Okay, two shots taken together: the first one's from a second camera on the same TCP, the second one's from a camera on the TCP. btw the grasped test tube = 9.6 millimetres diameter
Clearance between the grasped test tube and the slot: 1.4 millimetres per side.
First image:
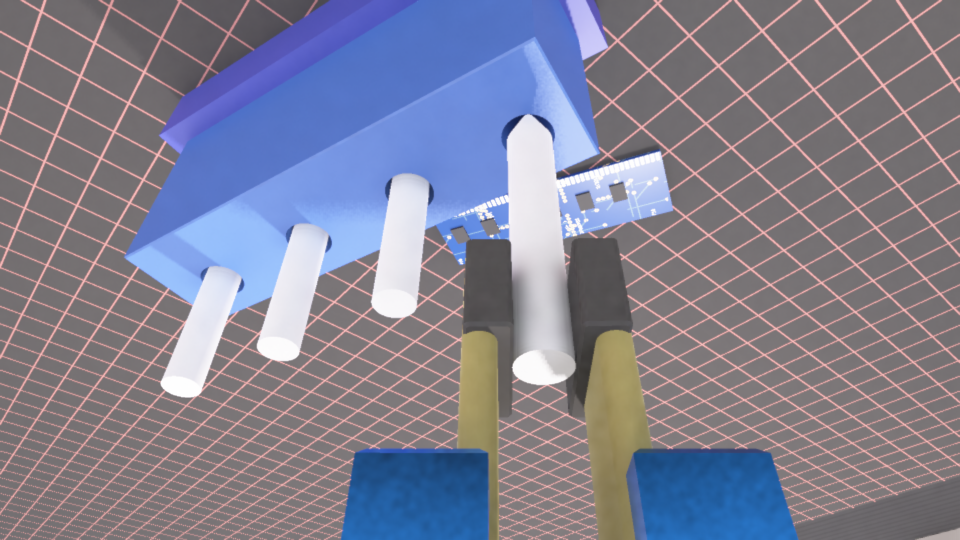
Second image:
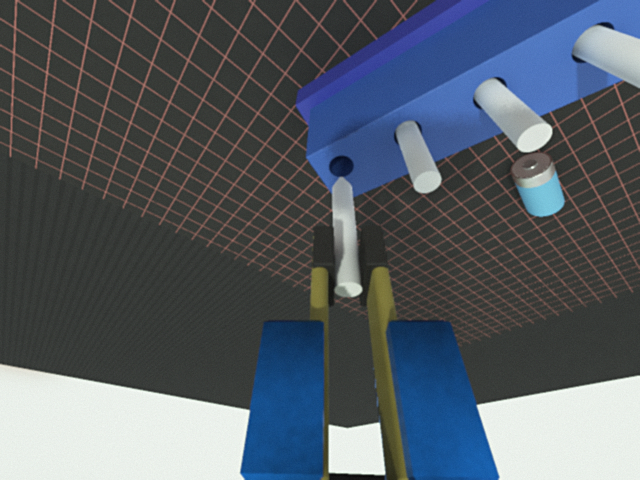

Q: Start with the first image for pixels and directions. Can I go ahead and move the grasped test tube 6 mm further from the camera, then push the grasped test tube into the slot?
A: Yes. It's already straight, so go ahead.
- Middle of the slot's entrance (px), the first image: x=528, y=137
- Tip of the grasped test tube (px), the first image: x=528, y=119
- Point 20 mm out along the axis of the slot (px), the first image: x=531, y=193
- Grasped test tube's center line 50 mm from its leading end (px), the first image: x=539, y=288
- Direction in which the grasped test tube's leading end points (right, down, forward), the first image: [0.02, -0.74, 0.68]
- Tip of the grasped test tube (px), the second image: x=341, y=178
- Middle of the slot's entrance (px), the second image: x=341, y=166
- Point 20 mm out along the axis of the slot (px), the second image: x=342, y=191
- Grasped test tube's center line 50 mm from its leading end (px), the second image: x=346, y=254
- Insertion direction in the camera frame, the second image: [0.02, -0.74, 0.68]
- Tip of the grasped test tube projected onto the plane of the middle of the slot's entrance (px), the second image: x=341, y=176
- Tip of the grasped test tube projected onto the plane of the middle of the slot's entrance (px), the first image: x=527, y=115
